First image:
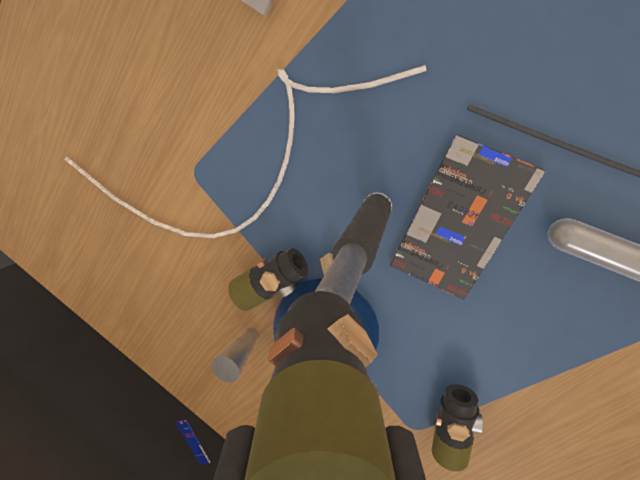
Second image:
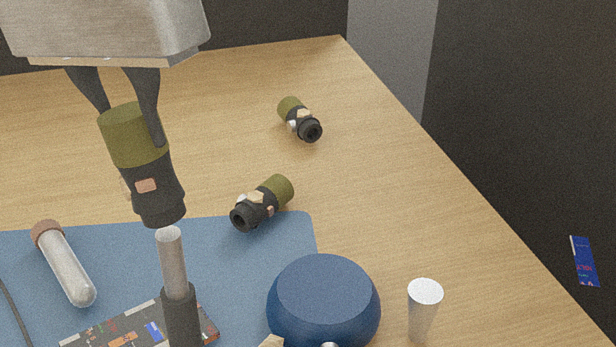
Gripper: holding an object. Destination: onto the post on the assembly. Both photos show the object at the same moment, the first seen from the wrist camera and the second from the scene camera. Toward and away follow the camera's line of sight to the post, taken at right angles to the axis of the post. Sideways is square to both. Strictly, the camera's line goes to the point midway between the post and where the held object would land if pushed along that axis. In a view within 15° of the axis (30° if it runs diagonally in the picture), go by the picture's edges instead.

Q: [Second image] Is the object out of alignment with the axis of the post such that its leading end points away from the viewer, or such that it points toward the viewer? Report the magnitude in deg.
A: 12 degrees toward

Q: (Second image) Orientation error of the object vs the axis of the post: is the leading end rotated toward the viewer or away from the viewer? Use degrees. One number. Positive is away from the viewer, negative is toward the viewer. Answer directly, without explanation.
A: -12

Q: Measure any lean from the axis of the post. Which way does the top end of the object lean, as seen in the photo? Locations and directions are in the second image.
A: Left

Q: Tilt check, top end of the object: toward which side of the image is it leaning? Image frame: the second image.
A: Left
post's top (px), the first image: (329, 303)
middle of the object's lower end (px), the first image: (320, 321)
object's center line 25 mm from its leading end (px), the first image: (320, 368)
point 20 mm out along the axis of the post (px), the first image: (315, 332)
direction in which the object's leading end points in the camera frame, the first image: [0.00, -0.33, 0.94]
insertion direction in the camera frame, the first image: [0.26, -0.32, 0.91]
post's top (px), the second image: (167, 233)
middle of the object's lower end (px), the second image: (165, 216)
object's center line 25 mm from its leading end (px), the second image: (151, 179)
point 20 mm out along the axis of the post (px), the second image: (163, 207)
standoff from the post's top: 13.4 mm
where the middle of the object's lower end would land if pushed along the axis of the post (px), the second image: (167, 233)
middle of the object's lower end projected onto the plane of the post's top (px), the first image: (329, 303)

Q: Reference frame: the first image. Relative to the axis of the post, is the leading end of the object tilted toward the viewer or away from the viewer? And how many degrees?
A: 6 degrees away

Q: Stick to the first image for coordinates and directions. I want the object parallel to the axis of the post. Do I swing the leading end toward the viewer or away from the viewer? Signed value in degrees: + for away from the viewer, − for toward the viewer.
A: -6
